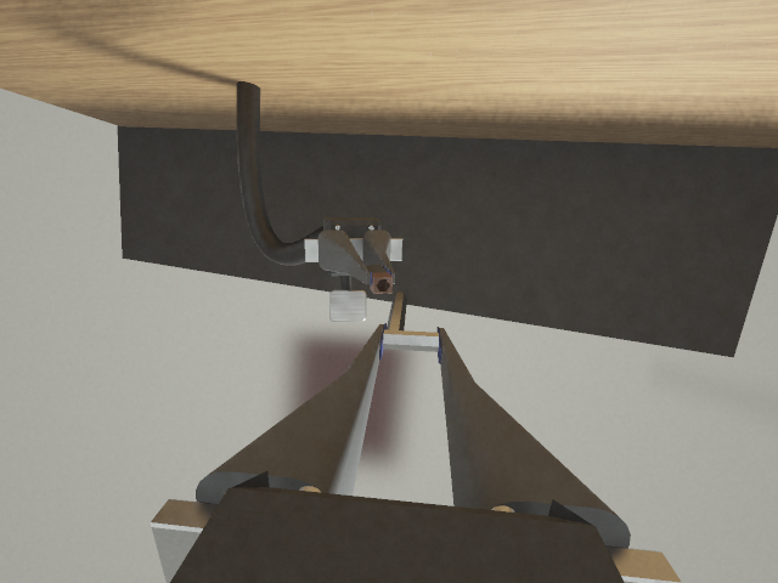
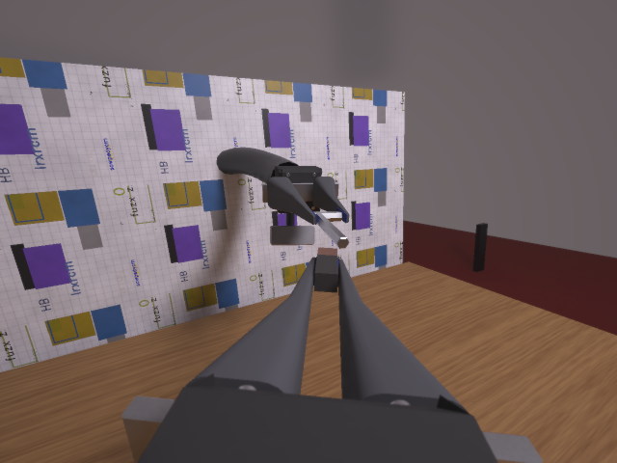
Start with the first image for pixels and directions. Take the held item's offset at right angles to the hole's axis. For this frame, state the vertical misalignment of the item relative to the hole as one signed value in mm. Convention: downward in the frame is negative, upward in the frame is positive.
-7.9 mm

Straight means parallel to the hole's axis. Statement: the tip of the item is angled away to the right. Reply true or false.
true

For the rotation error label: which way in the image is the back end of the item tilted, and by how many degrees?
Left, 19.5°

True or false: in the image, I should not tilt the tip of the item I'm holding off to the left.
False

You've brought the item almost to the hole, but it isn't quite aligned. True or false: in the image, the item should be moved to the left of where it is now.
True
